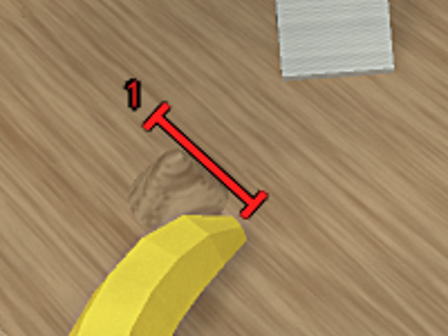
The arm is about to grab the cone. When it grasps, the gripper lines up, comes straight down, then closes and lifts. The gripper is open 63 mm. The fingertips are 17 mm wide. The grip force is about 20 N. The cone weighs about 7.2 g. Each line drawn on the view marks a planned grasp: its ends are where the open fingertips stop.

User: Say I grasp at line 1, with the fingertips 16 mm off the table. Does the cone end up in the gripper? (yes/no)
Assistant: no
